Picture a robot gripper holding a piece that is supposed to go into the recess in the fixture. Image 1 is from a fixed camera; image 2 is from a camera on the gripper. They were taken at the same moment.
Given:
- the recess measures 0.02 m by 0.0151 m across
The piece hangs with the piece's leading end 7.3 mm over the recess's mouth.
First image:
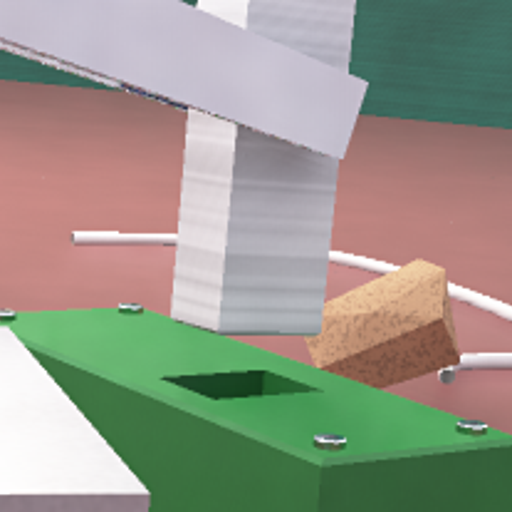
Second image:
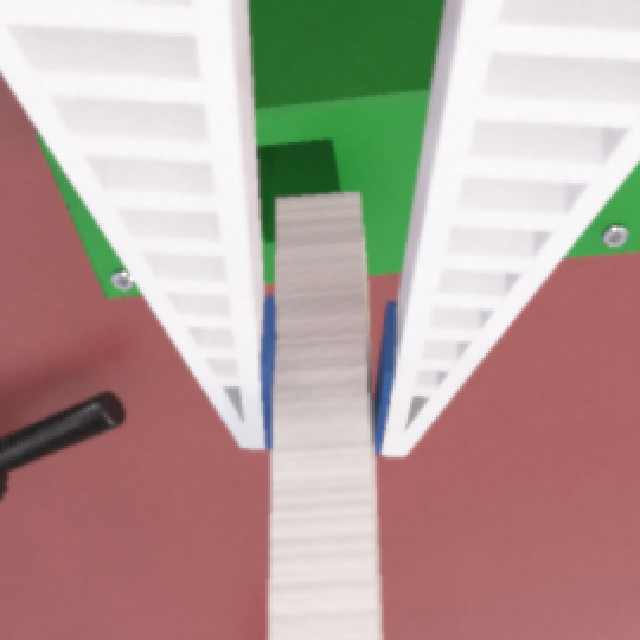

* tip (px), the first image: [245, 329]
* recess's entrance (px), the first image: [240, 384]
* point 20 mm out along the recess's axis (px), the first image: [250, 250]
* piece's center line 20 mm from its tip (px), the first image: [257, 195]
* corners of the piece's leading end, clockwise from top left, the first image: [175, 322], [270, 323], [315, 336], [218, 334]
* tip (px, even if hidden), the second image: [324, 235]
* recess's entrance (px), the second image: [297, 193]
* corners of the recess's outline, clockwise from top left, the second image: [241, 147], [332, 138], [348, 236], [265, 243]
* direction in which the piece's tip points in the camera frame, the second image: [-0.01, -0.87, 0.50]
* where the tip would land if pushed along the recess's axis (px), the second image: [325, 207]
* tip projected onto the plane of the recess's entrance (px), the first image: [241, 376]

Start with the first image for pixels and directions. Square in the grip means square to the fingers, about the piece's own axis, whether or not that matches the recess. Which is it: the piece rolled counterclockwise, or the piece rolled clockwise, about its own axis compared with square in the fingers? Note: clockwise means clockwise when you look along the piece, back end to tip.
counterclockwise

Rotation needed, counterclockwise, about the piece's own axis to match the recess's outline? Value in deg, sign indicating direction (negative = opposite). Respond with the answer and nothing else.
3

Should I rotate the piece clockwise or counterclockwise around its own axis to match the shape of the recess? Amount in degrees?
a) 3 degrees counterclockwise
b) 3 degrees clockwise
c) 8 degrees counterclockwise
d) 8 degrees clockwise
a

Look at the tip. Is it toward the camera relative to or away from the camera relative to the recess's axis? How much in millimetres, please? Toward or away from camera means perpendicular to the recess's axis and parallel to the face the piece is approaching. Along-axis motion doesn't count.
away, 5.6 mm

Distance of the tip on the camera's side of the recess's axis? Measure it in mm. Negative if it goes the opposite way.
-5.6

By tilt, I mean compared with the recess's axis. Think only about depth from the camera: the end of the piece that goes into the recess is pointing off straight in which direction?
Toward the camera

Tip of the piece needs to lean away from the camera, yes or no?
Yes

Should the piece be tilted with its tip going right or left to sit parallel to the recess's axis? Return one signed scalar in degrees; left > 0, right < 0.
-1
